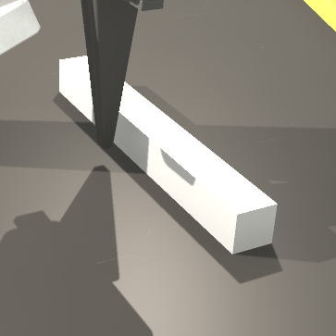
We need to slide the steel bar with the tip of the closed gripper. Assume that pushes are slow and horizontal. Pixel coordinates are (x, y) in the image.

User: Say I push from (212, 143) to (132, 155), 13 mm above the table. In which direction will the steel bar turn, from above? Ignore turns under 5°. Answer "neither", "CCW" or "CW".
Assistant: CW
